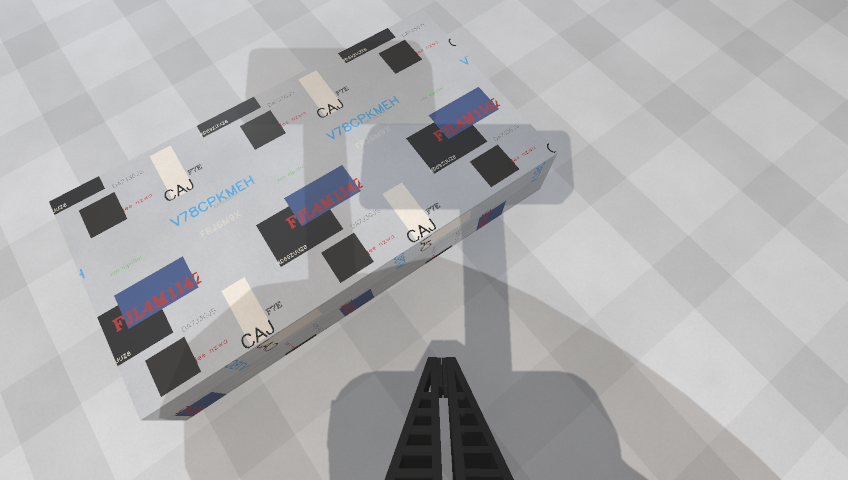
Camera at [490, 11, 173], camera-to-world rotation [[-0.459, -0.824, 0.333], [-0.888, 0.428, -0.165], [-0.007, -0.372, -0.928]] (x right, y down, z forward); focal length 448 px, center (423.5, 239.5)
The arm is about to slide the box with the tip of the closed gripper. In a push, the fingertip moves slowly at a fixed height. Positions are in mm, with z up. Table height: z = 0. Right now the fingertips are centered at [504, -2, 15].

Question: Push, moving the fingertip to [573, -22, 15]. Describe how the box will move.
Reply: It slides, and turns counterclockwise by about 20° (seen from above).
